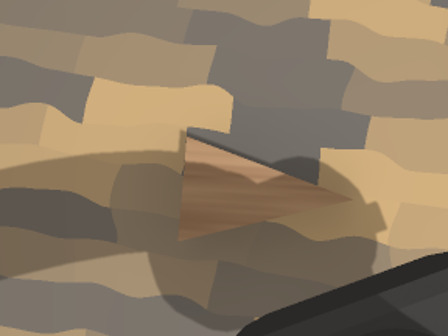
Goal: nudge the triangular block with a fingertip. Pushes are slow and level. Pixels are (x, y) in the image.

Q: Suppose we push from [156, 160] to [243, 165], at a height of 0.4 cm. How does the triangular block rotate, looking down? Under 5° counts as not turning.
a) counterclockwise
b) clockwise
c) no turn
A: b
